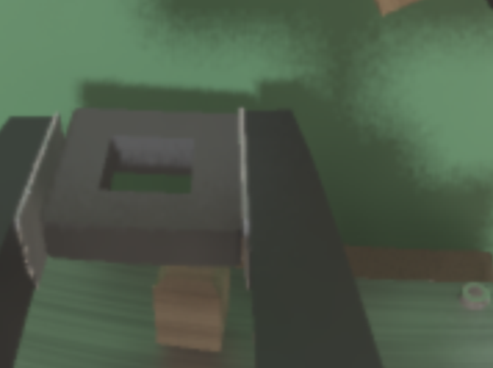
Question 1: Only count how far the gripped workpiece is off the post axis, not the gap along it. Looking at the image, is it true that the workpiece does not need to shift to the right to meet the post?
No
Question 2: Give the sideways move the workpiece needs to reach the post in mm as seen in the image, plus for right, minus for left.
+6.3 mm
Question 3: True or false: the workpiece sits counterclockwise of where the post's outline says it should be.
True.
